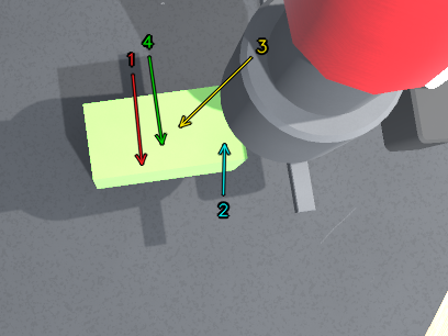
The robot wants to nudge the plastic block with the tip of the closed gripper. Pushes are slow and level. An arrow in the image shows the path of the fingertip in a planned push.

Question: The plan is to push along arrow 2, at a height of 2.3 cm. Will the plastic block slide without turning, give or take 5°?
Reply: No
